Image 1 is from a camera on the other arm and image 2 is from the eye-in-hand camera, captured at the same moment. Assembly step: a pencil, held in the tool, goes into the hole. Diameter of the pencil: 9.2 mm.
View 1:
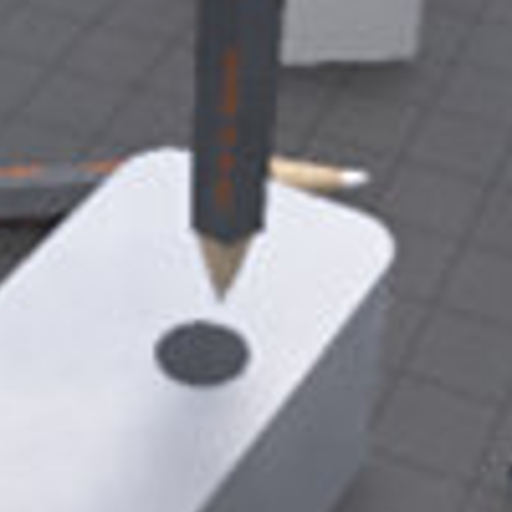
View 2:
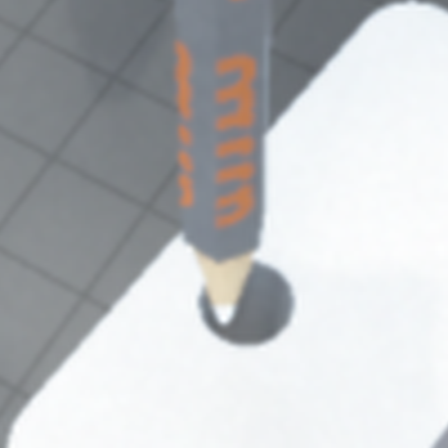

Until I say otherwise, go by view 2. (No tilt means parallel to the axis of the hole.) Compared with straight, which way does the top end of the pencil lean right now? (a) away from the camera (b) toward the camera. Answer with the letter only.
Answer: a

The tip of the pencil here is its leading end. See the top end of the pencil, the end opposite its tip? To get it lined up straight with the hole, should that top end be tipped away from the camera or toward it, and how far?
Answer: Toward the camera, 10.4 degrees.

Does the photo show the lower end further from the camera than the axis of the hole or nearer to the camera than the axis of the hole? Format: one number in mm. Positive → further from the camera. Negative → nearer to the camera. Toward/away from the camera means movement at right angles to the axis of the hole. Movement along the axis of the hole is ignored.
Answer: -4

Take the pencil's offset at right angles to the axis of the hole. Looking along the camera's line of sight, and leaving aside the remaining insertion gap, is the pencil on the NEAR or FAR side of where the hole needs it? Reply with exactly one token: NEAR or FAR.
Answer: NEAR
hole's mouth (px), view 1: (202, 353)
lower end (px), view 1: (220, 302)
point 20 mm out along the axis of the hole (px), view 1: (206, 216)
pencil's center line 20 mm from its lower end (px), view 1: (228, 185)
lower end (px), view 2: (223, 319)
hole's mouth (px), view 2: (246, 302)
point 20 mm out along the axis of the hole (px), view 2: (246, 214)
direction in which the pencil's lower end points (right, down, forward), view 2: [0.00, 0.69, 0.72]
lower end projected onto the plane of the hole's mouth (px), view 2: (224, 335)
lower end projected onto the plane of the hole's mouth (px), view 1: (219, 327)

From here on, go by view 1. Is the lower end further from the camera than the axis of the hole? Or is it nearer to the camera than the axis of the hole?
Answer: further
